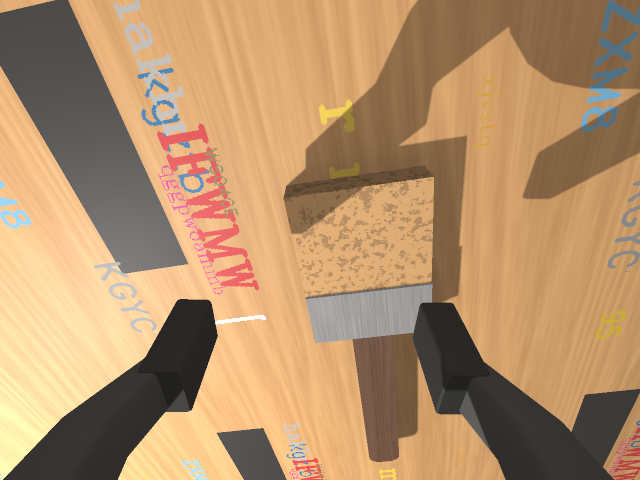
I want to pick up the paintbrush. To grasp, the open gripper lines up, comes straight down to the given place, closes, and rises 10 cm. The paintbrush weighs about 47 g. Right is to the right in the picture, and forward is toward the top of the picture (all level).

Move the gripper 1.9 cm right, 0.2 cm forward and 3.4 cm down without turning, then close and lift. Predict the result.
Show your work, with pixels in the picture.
Open fingertips: (285, 255) and (442, 258)
Their height above the table: 0.6 cm
Way in: clear.
The fingers overlap it by 0.6 cm from their tips.
Width at the pads: 5.4 cm
Once gripped, the pads press on it about 10° from head-on.
Weight: about 47 g
Center of mass: (370, 324), 3.7 cm horizontally from the middle of where it's gripped
The pads can hold that.
Answer: It's held firmly, and lifts cleanly.

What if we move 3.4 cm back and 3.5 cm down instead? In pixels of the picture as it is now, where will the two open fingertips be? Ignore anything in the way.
(247, 319) and (385, 321)
